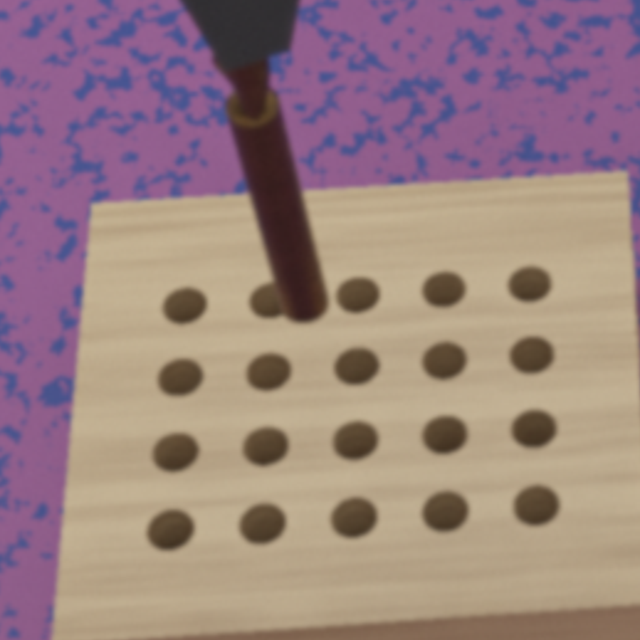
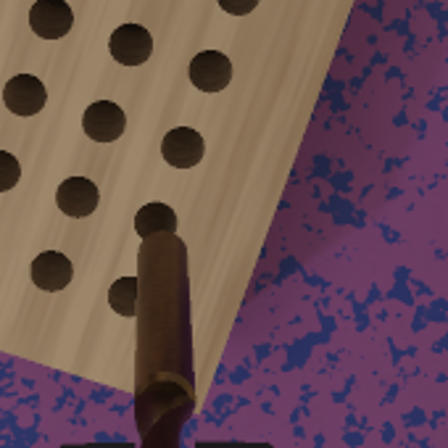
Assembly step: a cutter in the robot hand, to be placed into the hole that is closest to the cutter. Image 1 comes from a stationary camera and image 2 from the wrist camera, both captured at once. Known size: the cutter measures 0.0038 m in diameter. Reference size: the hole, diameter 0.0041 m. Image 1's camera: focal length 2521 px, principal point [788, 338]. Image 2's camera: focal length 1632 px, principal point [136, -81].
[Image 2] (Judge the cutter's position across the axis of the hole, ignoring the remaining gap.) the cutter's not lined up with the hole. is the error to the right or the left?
to the left

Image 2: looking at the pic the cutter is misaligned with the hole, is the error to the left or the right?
to the left

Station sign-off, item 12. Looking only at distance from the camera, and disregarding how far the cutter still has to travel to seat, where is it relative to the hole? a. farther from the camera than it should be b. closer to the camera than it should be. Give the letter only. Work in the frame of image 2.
b

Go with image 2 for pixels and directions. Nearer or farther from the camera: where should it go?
farther

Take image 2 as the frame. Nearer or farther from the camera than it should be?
nearer
